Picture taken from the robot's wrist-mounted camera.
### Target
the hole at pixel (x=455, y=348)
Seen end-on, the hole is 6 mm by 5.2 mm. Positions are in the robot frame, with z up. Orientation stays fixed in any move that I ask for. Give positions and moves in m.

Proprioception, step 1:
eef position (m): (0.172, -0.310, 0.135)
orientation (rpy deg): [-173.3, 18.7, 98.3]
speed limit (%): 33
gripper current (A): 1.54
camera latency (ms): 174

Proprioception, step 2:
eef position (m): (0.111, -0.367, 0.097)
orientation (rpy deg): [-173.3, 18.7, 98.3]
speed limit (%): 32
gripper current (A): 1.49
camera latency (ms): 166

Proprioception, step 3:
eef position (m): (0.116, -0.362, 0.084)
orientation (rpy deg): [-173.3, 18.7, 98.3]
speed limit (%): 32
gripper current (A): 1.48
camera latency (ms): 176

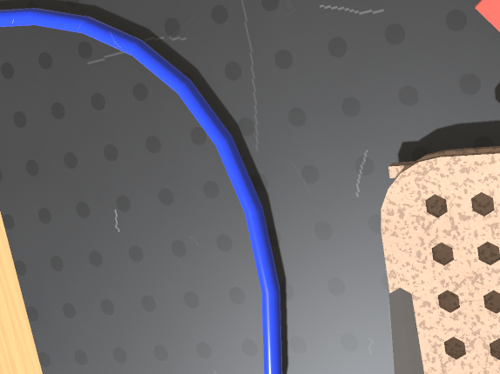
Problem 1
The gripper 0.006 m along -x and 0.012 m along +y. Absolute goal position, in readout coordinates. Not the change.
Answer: (0.110, -0.350, 0.084)
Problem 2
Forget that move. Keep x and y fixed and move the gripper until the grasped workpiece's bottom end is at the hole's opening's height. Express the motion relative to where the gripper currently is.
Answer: (0.000, 0.000, -0.033)
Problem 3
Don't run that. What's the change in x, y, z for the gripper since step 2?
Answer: (0.005, 0.005, -0.013)
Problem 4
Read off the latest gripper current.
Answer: 1.48 A
